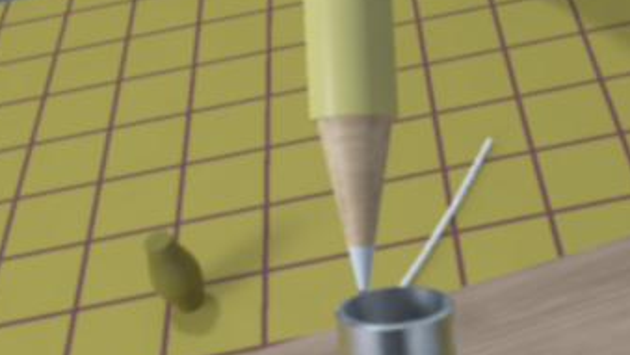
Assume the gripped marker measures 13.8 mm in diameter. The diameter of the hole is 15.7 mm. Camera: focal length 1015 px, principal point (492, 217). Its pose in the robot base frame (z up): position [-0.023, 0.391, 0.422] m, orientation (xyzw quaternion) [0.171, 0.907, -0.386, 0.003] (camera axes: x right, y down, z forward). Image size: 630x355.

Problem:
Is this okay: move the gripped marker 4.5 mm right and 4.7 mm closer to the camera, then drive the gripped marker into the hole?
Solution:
Not yet. Swing the gripped marker's rear end 16° closer to the camera, pivoting on its leading end. Then make that move, and slide it straight in.
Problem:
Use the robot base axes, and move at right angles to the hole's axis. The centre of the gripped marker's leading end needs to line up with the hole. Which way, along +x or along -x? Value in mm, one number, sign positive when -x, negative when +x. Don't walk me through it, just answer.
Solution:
4.0
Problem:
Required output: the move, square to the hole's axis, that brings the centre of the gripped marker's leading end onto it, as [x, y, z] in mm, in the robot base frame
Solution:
[-4.0, 4.9, 1.5]
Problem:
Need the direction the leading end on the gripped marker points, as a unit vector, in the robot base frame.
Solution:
[0.26, 0.67, -0.69]
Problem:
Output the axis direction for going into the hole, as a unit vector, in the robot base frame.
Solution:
[0.22, 0.45, -0.87]
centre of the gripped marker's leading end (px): (364, 289)
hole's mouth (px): (394, 304)
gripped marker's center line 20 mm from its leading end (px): (357, 161)
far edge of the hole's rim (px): (392, 288)
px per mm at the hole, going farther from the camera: 2.3
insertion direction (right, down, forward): [0.05, 0.96, 0.27]
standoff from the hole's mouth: 1.3 mm
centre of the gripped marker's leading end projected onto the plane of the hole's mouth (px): (364, 297)
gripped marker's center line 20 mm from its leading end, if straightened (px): (353, 164)
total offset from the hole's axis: 6.5 mm
